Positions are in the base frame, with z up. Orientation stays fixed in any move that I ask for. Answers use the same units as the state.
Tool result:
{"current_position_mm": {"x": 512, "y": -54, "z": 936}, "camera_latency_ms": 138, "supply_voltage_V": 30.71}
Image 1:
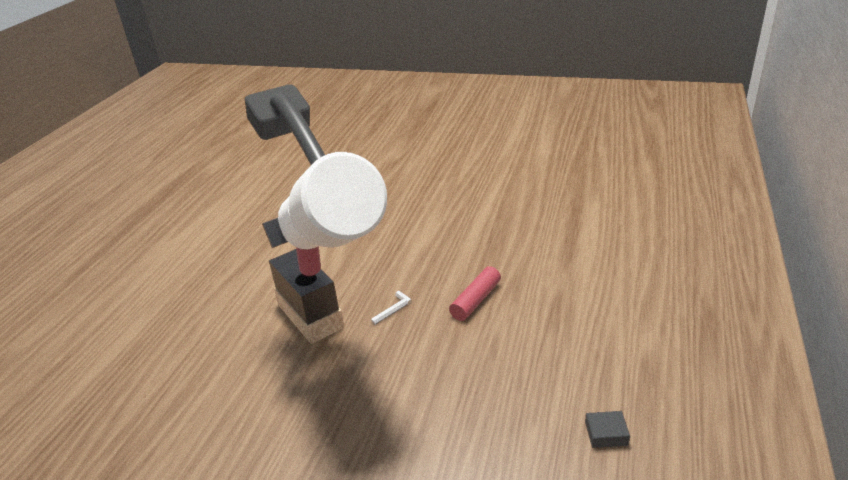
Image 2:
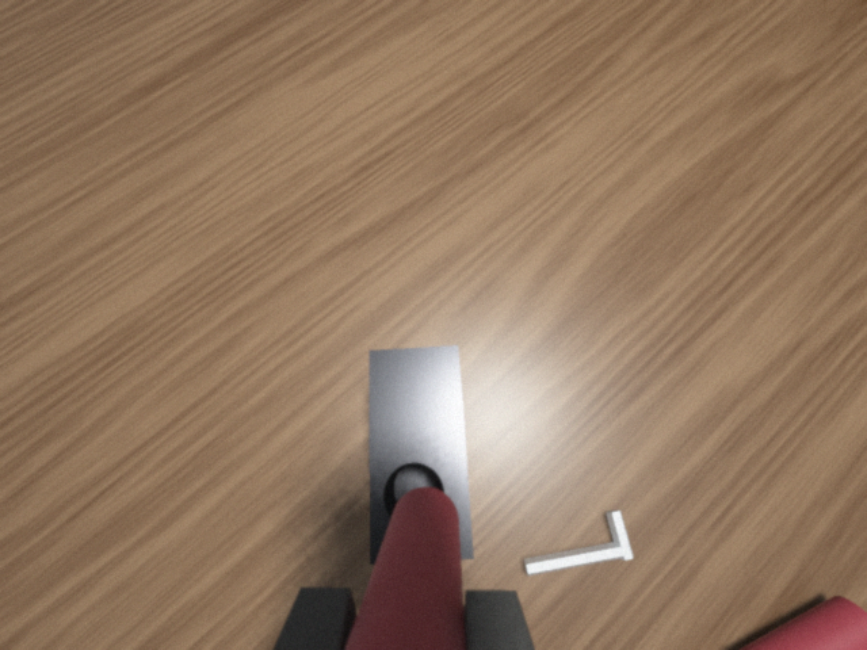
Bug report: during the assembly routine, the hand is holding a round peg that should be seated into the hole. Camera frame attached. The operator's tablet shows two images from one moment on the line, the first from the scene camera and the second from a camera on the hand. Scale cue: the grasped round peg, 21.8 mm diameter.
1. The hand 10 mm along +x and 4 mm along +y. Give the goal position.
{"x": 522, "y": -50, "z": 936}
